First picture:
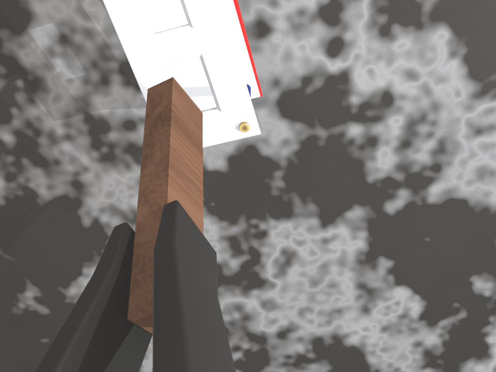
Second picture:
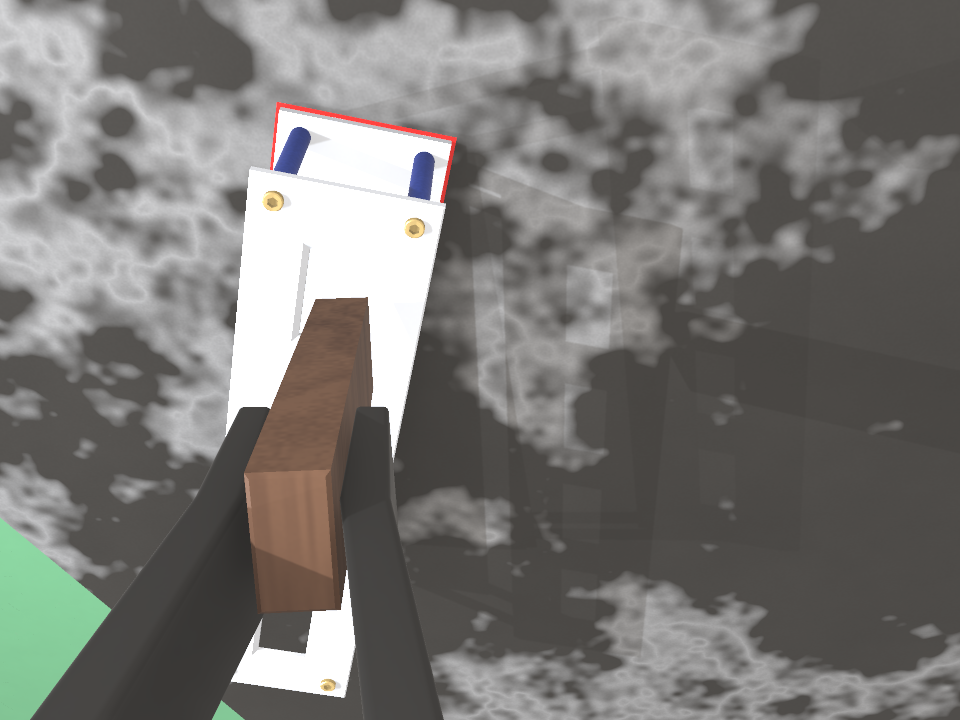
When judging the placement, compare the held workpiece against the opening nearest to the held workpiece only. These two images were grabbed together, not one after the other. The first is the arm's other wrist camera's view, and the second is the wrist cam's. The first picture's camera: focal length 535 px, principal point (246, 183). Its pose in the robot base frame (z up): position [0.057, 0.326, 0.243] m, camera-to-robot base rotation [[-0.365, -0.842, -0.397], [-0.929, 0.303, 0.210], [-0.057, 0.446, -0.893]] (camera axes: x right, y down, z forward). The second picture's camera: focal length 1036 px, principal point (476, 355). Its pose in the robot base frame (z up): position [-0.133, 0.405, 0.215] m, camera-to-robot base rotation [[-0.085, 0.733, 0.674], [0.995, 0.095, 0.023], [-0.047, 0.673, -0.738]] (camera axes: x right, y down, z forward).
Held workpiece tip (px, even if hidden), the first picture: (175, 99)
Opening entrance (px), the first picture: (192, 89)
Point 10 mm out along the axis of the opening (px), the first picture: (189, 100)
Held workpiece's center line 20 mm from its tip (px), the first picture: (174, 139)
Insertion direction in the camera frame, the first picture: [0.01, -0.58, 0.81]
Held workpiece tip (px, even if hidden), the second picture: (345, 343)
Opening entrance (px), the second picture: (333, 300)
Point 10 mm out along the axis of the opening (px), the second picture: (327, 324)
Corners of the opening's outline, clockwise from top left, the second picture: (309, 250), (371, 261), (356, 348), (297, 337)
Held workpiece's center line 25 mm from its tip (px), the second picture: (335, 381)
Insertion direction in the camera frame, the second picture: [0.02, -0.55, 0.84]
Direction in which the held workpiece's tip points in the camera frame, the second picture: [-0.05, -0.30, 0.95]
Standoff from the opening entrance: 12 mm
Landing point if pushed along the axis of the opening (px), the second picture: (351, 314)
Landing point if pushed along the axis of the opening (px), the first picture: (179, 85)
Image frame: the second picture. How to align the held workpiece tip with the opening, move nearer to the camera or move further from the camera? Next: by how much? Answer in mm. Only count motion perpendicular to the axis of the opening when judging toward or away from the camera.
2 mm nearer
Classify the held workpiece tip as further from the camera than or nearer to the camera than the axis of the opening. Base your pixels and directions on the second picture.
Further
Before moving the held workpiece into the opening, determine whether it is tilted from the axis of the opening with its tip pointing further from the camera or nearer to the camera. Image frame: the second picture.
Further
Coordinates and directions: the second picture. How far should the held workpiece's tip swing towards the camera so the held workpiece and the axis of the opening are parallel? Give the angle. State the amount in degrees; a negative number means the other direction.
16
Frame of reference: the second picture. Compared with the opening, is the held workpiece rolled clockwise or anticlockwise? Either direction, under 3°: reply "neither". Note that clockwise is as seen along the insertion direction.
Anticlockwise
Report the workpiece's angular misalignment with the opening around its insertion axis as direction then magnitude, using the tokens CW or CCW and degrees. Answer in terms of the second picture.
CCW 13
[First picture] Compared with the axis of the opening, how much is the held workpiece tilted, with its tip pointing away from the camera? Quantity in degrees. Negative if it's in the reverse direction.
-14
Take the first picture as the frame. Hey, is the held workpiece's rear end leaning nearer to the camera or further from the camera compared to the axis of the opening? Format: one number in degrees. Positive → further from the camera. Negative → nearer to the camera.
14
